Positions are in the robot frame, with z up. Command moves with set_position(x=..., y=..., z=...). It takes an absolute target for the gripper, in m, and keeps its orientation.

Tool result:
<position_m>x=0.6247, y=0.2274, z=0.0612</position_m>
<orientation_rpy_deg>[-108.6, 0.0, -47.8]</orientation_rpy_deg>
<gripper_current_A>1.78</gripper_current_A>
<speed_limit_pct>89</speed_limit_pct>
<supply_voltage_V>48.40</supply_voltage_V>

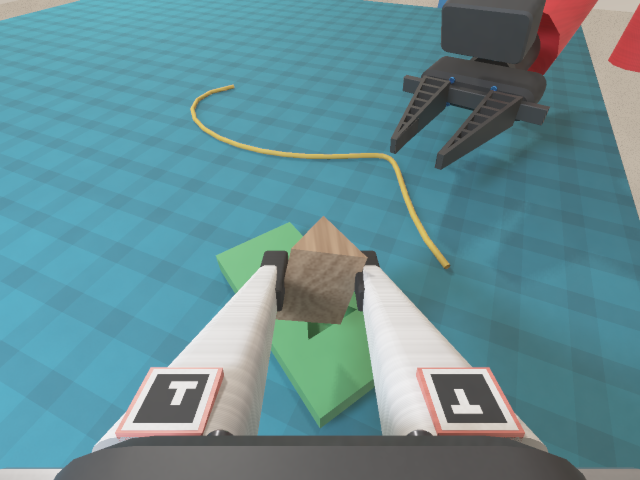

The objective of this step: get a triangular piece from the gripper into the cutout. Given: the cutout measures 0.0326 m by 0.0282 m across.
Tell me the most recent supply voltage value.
48.40 V
